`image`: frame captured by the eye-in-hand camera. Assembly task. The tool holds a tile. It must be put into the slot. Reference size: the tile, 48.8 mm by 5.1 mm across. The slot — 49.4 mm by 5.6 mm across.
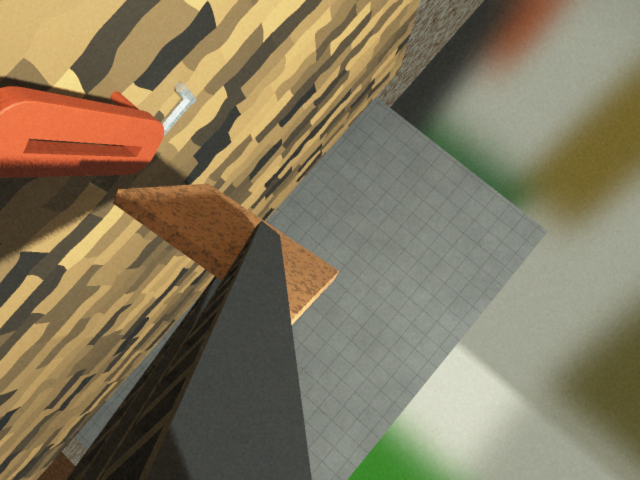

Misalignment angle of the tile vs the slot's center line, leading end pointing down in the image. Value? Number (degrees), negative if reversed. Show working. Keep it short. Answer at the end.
Leading end at (167, 191)
50 mm back along its center line: (277, 267)
If it were straight, that would be at (268, 281)
The difference has a component of 16.0 px up in the image
At about 2.89 px/mm, that's 16.0 / 2.89 = 5.5 mm
Its back end leans asin(5.5 / 50) = 6° that way, so its leading end points down in the image
Answer: 6
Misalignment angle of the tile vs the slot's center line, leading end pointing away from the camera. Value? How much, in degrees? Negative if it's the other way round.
4
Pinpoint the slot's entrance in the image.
(92, 149)
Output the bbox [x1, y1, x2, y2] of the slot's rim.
[22, 138, 142, 157]
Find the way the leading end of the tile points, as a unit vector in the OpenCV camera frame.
[-0.83, -0.54, 0.15]
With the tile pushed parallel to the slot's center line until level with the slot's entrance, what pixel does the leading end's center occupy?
(104, 135)
